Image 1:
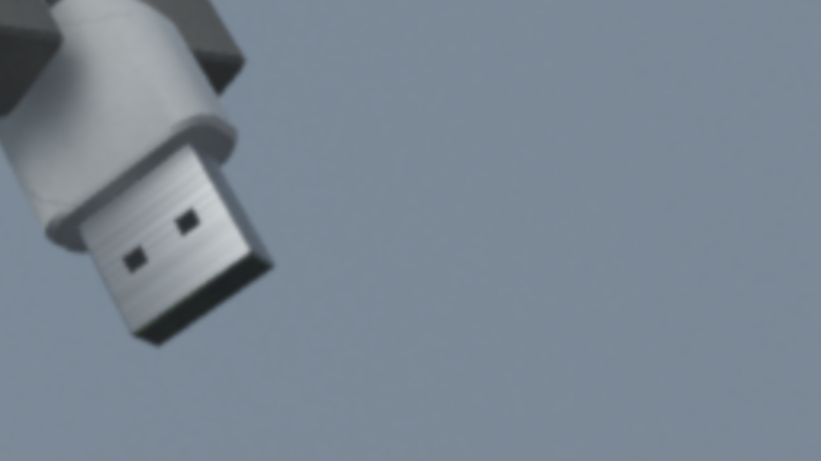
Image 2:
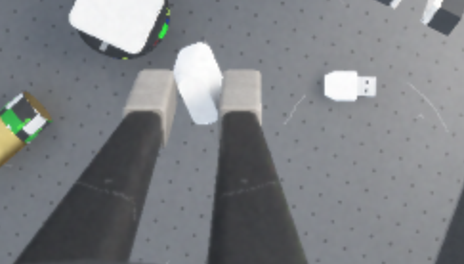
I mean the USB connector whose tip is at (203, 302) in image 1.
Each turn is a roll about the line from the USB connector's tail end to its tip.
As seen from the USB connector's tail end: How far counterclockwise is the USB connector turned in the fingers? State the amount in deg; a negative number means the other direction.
21
